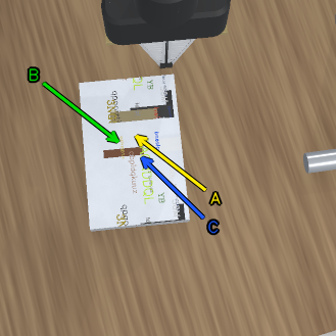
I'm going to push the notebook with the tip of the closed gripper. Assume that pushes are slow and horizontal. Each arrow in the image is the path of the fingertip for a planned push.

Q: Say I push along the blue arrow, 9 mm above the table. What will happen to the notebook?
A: It slides, and turns clockwise by about 10° (seen from above).
